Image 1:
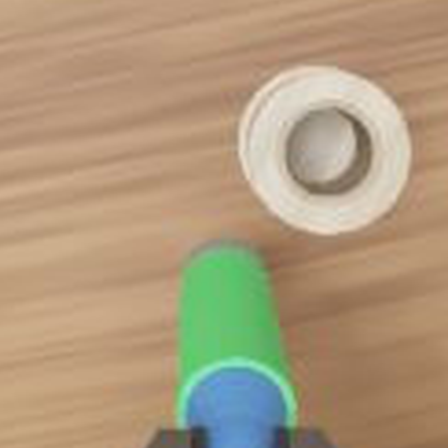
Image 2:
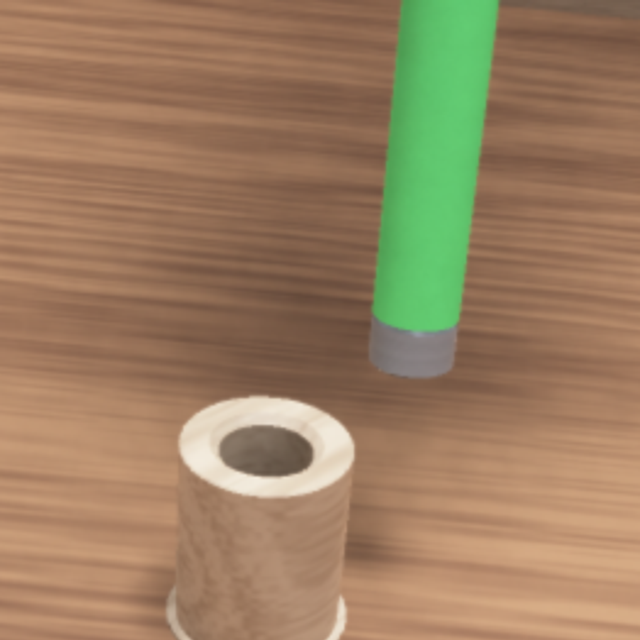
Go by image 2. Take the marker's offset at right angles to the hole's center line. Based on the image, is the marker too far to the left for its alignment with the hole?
No
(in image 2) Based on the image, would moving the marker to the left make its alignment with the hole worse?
No
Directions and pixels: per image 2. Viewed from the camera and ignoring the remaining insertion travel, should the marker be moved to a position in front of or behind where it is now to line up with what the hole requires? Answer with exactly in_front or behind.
in_front
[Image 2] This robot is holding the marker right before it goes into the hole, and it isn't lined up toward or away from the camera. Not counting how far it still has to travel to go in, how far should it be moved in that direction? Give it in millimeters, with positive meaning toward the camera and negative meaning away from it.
+20.3 mm
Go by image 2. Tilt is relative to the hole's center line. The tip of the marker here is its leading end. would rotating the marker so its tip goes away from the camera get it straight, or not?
yes
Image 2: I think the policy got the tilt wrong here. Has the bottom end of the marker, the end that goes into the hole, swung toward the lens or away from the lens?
toward
